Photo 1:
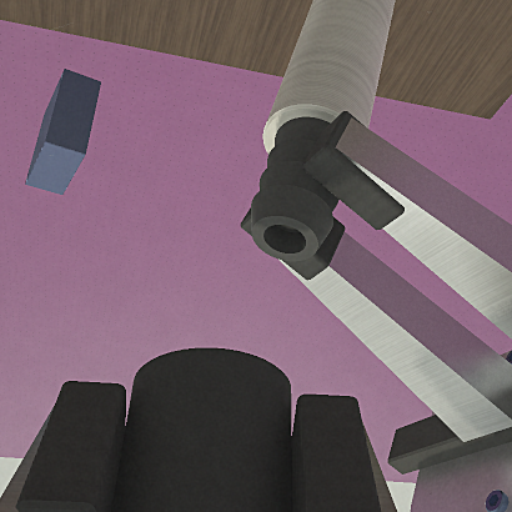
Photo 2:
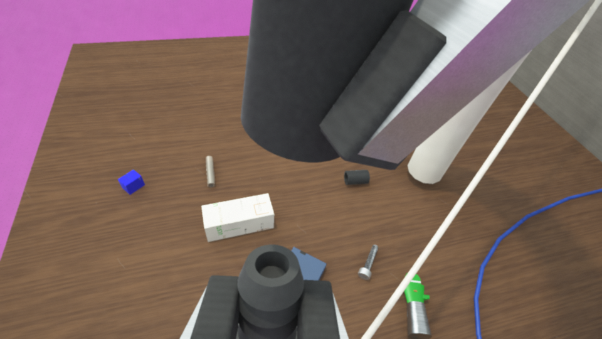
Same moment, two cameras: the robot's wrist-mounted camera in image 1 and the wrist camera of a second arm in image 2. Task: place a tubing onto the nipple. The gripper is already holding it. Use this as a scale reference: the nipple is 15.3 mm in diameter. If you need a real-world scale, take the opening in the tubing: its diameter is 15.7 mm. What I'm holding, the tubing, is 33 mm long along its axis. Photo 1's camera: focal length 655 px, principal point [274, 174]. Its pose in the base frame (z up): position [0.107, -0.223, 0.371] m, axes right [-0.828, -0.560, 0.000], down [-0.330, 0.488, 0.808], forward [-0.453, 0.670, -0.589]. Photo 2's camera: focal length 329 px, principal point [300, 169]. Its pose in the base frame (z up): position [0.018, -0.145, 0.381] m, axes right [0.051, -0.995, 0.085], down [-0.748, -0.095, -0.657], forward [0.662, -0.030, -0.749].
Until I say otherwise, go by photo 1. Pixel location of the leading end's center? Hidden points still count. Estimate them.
[212, 386]
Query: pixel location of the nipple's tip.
[284, 239]
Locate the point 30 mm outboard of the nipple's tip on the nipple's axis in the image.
[238, 398]
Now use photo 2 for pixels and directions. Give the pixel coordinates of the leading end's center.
[299, 123]
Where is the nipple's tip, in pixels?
[272, 264]
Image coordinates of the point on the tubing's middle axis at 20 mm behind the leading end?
[327, 11]
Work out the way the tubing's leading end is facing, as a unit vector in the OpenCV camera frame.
[-0.21, 0.71, 0.68]
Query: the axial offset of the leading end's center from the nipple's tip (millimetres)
32 mm
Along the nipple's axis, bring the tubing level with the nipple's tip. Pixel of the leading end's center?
[286, 247]
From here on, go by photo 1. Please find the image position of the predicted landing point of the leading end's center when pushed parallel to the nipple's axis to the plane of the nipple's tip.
[268, 215]
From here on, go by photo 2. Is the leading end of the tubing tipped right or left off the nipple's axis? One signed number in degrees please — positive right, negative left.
-7
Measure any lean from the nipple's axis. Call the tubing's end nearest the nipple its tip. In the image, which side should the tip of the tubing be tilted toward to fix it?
Right
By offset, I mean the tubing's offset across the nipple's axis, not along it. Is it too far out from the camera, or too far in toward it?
Too far out from the camera, 5 mm.
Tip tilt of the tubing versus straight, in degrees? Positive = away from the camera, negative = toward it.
+11°
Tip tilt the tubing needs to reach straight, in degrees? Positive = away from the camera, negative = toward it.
-11°
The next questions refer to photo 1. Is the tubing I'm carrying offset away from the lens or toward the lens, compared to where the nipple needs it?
It's offset toward the lens.
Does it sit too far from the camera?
No.
